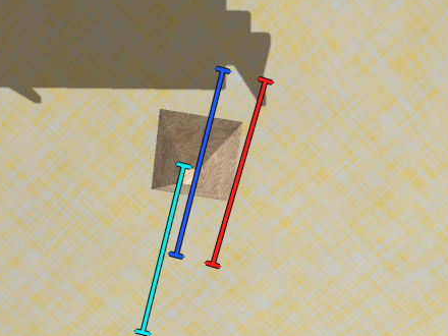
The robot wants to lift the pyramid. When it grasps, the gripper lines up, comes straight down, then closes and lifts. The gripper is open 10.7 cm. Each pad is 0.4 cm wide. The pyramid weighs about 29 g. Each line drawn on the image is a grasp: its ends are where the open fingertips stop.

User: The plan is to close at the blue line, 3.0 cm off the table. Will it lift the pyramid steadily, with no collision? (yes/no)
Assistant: yes
